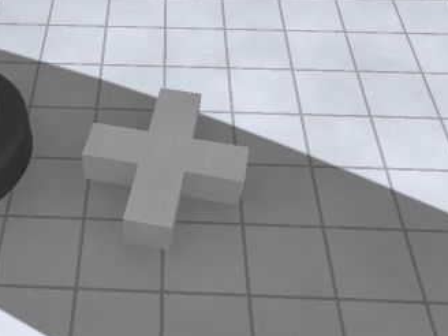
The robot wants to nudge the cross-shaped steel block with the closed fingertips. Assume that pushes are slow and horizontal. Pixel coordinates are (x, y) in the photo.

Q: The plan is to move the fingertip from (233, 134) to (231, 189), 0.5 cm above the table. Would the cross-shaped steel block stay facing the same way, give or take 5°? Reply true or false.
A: false
